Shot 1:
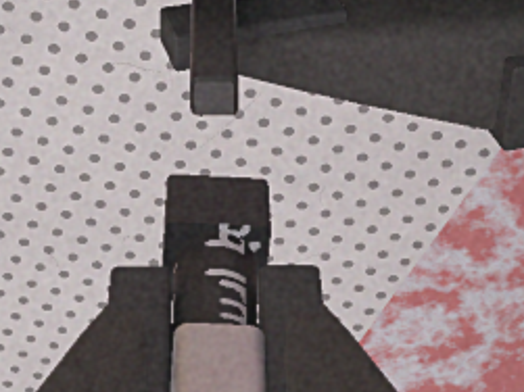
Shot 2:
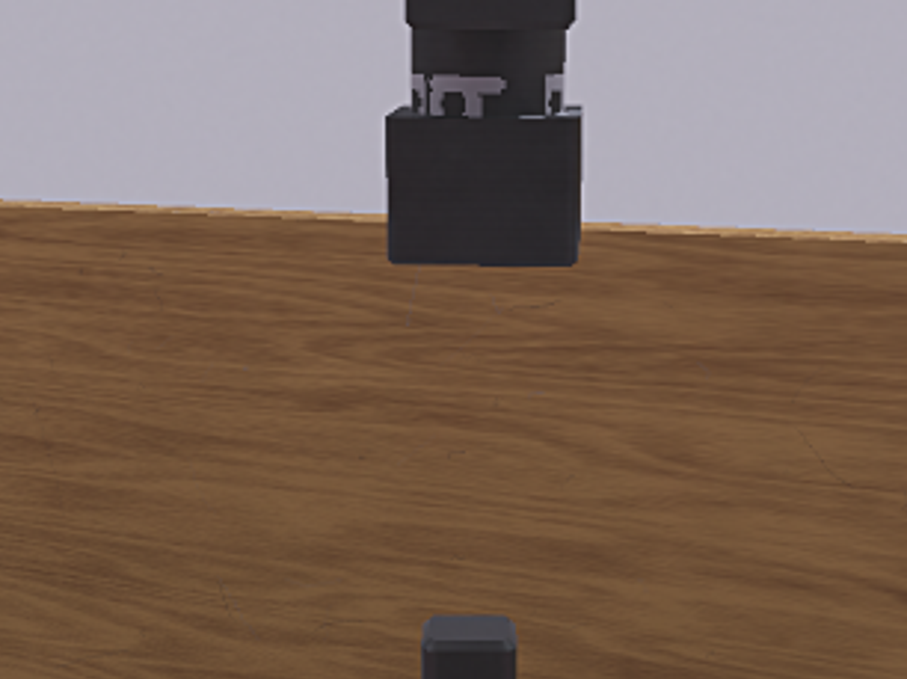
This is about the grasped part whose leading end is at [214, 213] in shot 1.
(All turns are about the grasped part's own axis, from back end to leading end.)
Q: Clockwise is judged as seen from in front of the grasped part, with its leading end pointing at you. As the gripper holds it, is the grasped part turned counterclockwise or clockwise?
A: Counterclockwise
